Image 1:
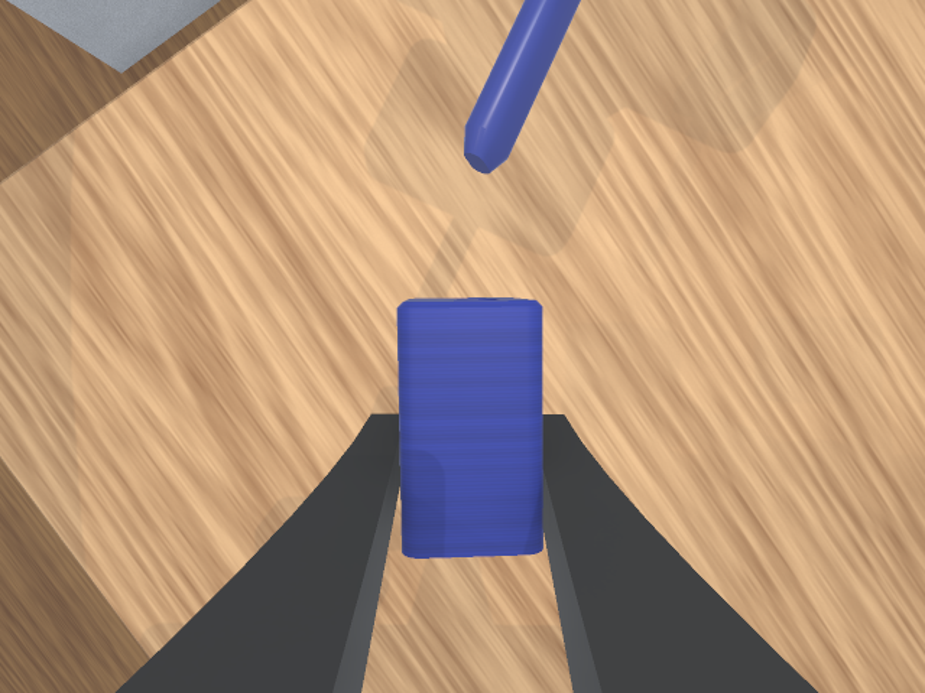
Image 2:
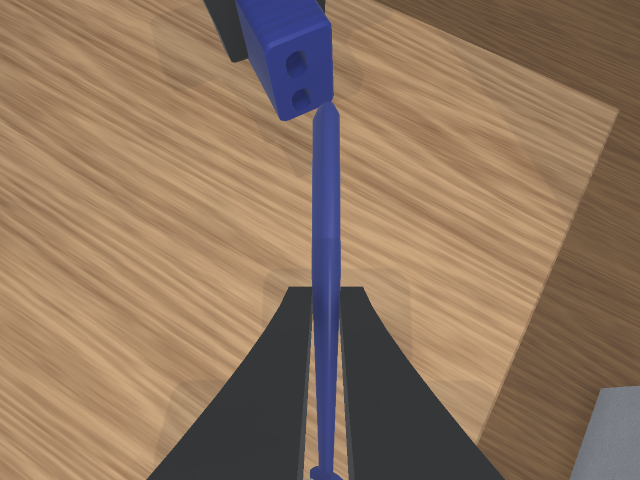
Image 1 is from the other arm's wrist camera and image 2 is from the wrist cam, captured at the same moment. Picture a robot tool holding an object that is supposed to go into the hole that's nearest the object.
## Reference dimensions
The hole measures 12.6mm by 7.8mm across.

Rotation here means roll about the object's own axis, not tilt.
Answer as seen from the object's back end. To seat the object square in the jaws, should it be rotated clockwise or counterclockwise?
Counterclockwise

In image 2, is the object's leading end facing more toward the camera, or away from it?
Away
